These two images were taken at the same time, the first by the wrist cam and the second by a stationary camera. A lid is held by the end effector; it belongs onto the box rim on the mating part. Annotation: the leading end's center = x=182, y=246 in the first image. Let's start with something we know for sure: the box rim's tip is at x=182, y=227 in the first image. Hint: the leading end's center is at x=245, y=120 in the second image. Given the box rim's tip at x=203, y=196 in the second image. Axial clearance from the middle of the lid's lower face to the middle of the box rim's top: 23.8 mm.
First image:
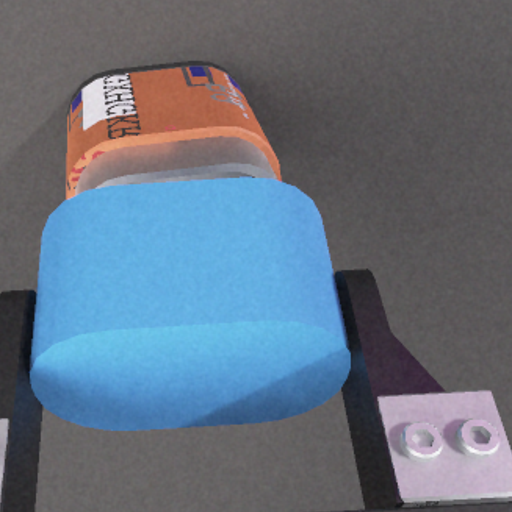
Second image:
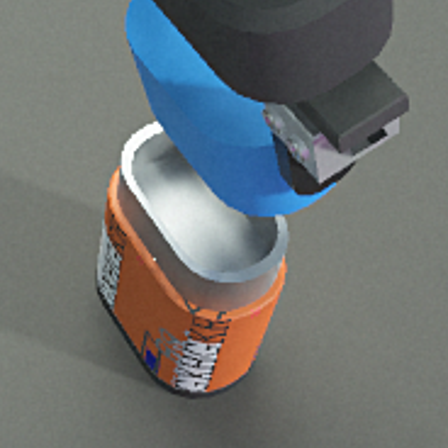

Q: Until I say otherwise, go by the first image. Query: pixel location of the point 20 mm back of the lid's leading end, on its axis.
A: x=187, y=327
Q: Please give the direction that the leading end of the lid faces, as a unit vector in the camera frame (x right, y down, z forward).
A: [-0.04, -0.85, 0.53]
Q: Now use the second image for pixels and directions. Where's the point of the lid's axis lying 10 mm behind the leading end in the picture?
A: x=240, y=98
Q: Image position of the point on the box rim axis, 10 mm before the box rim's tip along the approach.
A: x=208, y=175
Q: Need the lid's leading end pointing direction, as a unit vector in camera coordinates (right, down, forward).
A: [0.27, 0.53, 0.81]
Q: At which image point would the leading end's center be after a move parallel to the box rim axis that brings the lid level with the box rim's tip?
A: x=230, y=174
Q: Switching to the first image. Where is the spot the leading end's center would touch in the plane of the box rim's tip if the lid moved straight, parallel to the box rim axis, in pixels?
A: x=169, y=190
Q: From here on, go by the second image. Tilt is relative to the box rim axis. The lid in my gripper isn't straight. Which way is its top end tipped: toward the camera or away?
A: Toward the camera.
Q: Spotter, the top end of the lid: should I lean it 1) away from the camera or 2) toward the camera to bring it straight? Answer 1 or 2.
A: 1
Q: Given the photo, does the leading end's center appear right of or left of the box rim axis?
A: right
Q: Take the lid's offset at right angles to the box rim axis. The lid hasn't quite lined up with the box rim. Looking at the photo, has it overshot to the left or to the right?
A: It has overshot to the right.
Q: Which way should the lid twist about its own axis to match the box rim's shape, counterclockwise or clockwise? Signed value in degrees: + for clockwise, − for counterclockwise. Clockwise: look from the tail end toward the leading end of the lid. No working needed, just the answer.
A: 0
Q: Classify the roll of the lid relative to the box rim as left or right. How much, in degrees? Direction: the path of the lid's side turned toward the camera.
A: 0 degrees
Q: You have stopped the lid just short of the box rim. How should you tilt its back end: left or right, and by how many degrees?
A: Right, 15°
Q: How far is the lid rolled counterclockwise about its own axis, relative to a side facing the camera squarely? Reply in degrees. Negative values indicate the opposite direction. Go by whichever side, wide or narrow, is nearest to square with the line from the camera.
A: 23
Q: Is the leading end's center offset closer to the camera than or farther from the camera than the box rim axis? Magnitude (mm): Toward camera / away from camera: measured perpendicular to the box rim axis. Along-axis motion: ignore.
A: 8.7 mm farther
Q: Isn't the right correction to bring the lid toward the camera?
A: Yes
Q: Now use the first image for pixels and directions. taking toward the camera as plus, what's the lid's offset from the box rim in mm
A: +10.1 mm
